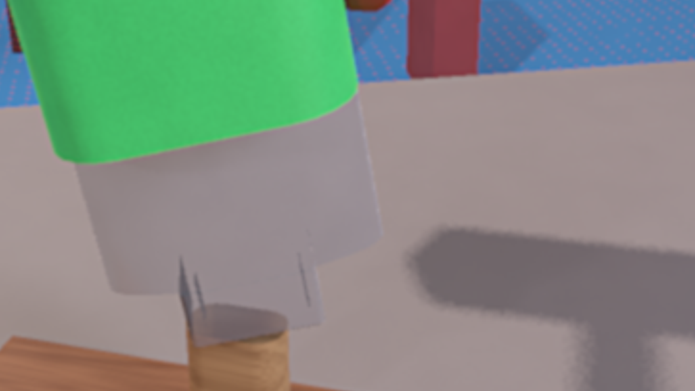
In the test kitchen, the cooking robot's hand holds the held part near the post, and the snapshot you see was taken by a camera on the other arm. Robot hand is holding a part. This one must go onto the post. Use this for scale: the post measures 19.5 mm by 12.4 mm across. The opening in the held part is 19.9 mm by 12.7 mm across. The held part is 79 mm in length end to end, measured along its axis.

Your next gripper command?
Tilt the part's top 10° right, pivoting on its leading end. Turn it 21° clockwise, as seen from its top. Move the part 3.9 mm left and 3.6 mm to the far side. Then push it straight on.

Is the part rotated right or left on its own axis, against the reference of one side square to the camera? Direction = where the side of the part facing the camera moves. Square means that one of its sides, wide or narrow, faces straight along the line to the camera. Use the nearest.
Left
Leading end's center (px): [257, 311]
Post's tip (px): [236, 323]
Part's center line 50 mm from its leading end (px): [198, 63]
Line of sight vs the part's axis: 59°
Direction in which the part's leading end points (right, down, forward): [0.22, 0.88, 0.42]
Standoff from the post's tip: 4.5 mm
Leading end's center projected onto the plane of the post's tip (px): [257, 332]
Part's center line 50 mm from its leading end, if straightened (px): [247, 57]
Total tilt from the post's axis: 10°
